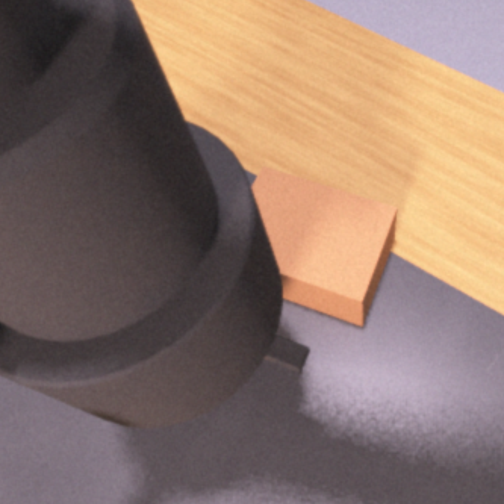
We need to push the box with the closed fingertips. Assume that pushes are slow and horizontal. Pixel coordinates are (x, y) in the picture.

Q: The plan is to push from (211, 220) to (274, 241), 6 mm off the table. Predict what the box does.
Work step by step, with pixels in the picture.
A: In the picture, it goes mostly right.
The center of mass is at (312, 244). Projected to the push's height, it's at (314, 254).
The push's line passes through the center of mass.
Pushing right, through the center of mass, slides it with almost no turn.
Answer: It slides along with almost no turn.
